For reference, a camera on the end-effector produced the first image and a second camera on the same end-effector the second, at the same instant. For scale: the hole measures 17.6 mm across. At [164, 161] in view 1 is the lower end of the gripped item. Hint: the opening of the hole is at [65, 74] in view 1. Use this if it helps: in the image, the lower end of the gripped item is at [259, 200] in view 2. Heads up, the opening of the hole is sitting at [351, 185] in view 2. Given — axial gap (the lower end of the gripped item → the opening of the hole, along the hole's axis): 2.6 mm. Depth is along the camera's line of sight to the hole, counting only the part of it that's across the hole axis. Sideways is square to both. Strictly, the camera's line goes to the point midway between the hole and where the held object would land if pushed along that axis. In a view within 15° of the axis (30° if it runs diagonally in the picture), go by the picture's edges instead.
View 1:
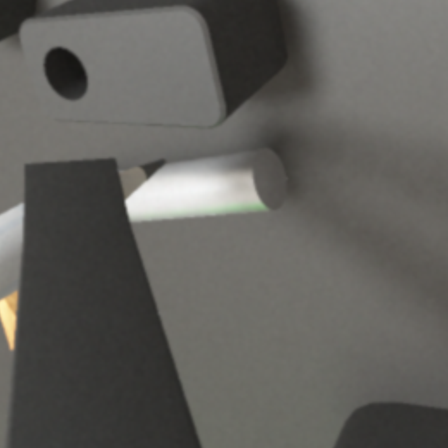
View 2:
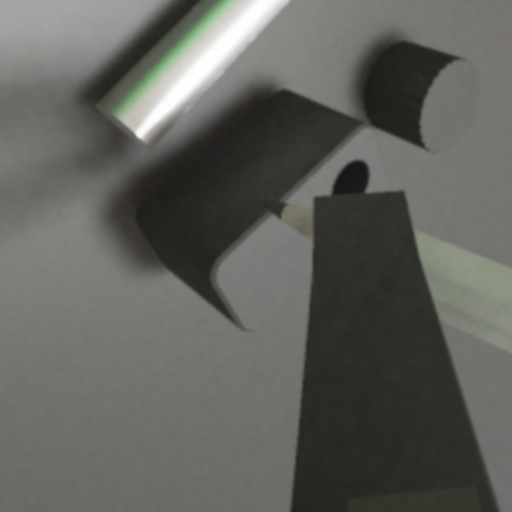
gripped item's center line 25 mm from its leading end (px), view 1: [98, 199]
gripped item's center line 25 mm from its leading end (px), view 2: [333, 232]
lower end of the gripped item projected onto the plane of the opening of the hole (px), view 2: [253, 197]
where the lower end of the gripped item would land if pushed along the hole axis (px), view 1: [168, 156]
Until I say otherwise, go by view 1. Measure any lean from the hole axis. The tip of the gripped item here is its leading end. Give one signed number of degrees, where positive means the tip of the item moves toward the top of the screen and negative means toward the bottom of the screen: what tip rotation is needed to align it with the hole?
7
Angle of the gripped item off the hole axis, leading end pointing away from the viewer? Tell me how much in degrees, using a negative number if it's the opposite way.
-6
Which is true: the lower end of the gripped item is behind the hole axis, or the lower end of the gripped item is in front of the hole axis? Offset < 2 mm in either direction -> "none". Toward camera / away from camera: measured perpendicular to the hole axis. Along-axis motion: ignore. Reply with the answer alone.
in front
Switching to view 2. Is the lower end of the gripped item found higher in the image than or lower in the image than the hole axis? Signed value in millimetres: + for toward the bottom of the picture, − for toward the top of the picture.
17
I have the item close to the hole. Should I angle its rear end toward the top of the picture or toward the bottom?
Bottom
